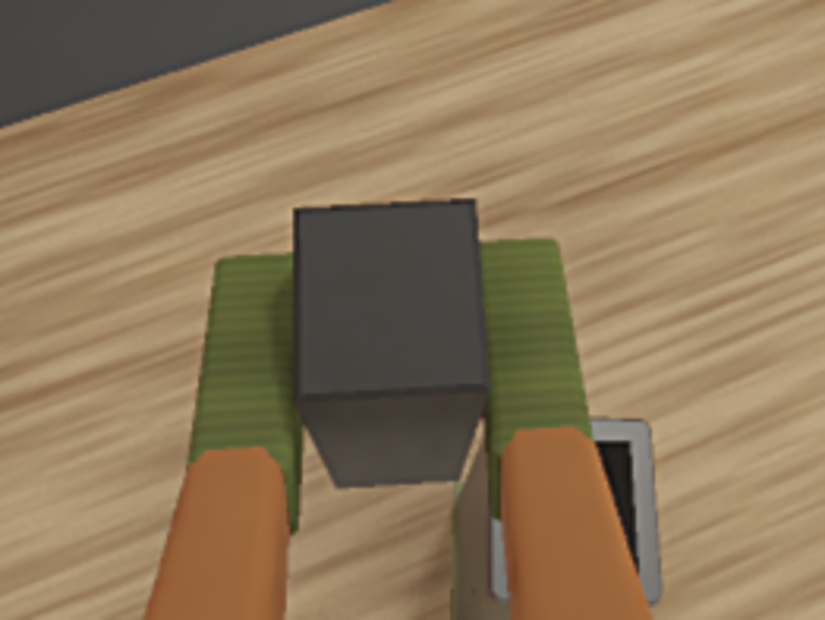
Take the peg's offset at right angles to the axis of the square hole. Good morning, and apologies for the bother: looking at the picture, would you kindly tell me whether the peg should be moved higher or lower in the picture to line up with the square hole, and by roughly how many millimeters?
Lower, by 6 mm
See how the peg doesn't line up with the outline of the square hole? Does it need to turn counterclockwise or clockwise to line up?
clockwise
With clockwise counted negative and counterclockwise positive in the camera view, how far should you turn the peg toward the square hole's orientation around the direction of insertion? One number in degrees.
-4°
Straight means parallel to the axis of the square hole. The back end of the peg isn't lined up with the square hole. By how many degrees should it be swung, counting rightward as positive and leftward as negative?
+3°
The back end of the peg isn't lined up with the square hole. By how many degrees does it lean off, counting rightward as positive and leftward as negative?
-3°
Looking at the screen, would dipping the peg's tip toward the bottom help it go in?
Yes
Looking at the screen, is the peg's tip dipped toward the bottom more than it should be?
No
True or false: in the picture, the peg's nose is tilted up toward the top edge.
True
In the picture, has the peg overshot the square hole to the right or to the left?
It has overshot to the left.
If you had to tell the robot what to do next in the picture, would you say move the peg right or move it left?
I'd say move it right.
